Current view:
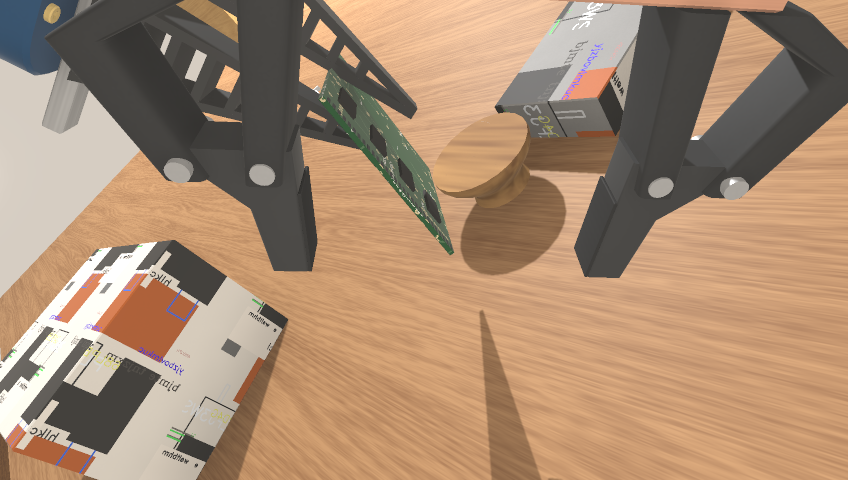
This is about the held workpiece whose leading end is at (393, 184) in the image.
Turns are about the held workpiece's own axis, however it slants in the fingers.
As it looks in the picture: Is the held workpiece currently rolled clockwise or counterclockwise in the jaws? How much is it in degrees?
21° clockwise

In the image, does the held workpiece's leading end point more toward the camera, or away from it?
toward
